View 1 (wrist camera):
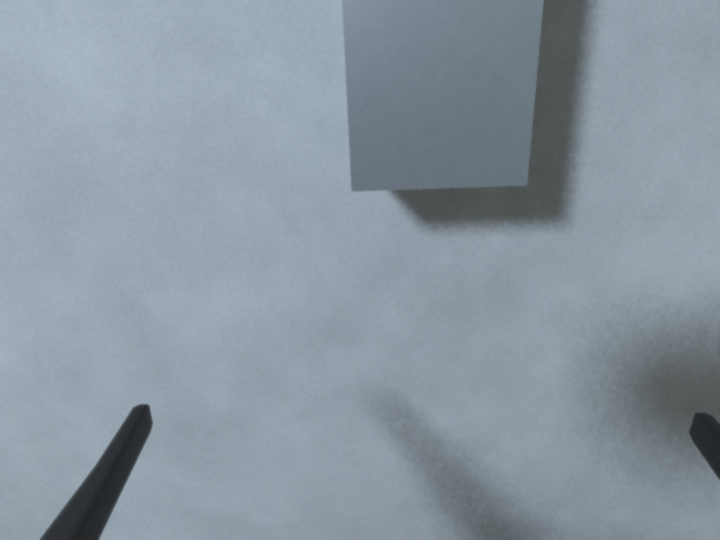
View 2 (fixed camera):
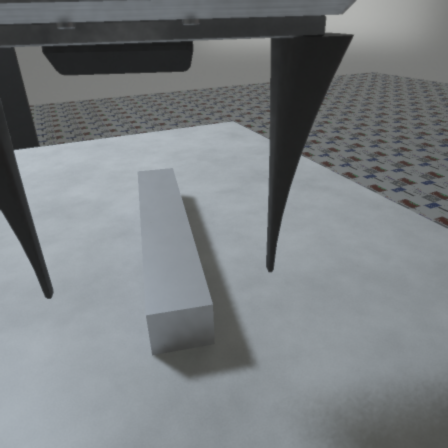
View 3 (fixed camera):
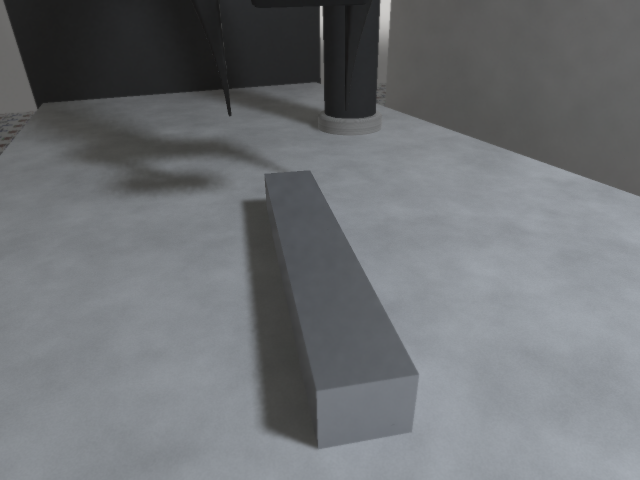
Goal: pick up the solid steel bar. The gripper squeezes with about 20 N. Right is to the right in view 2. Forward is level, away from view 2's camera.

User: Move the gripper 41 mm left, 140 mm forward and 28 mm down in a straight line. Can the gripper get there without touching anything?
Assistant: Yes.
